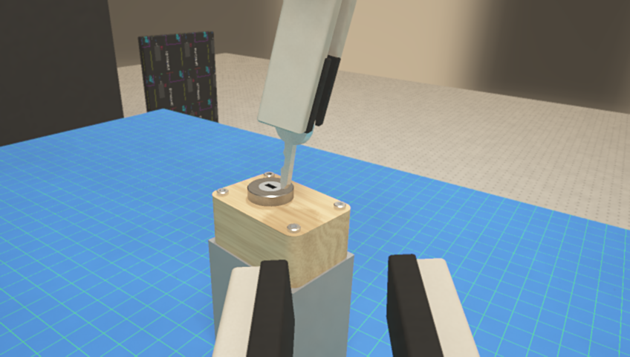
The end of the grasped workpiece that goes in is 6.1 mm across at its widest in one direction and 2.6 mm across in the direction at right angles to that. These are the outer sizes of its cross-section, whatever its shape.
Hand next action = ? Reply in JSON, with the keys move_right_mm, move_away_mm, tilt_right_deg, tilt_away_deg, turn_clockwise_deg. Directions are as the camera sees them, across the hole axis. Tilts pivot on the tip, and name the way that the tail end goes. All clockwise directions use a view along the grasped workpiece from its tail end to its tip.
{"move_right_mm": -6.6, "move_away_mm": 7.9, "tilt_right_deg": -8, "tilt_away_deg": -5, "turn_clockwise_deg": -3}

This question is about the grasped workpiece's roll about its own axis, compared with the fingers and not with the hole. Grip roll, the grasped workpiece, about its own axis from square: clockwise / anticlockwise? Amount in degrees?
Hard to tell from this view: probably between 48.0° clockwise and 10.0° clockwise. A closer look or another angle would help.

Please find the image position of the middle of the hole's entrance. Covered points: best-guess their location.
(270, 186)

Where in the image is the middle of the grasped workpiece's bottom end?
(283, 188)

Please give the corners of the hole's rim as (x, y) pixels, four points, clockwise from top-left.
(263, 185), (268, 183), (277, 187), (272, 189)

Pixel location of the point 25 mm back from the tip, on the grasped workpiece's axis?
(291, 139)

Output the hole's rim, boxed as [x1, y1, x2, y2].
[263, 183, 277, 189]

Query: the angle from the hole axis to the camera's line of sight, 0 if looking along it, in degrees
65.4°

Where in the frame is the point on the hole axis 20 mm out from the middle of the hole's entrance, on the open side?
(270, 149)

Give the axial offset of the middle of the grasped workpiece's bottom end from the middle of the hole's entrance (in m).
0.0026 m

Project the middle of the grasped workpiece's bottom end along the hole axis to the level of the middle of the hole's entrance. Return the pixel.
(283, 192)
